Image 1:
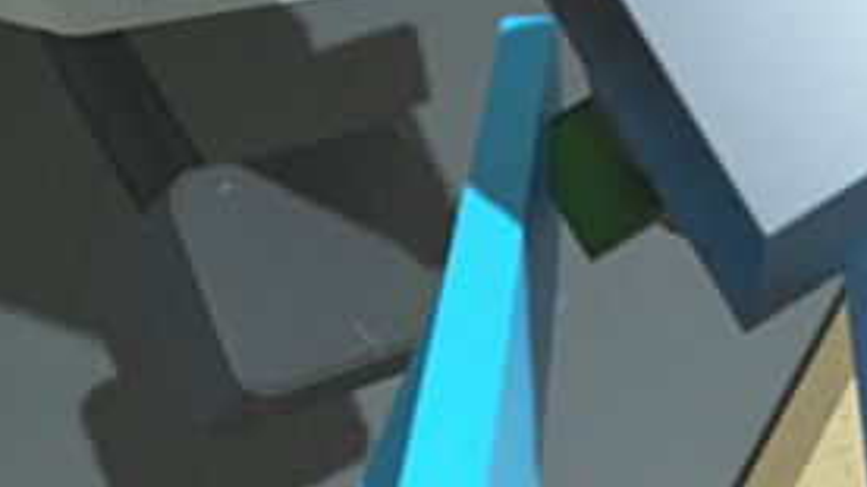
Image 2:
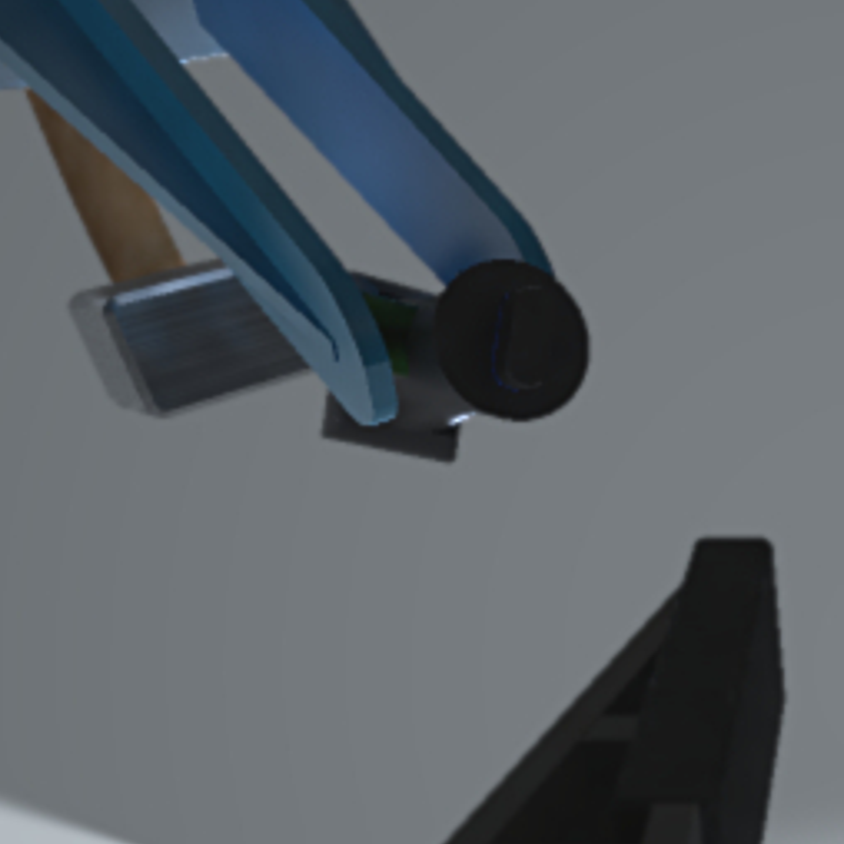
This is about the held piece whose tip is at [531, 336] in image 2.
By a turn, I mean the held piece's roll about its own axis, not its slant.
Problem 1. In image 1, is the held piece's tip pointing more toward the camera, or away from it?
Away
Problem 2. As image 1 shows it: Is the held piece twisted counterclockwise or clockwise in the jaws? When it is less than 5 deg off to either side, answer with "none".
Counterclockwise
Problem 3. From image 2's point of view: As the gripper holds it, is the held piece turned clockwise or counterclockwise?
Clockwise
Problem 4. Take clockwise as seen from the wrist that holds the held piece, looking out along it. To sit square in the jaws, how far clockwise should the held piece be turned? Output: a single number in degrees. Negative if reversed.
32
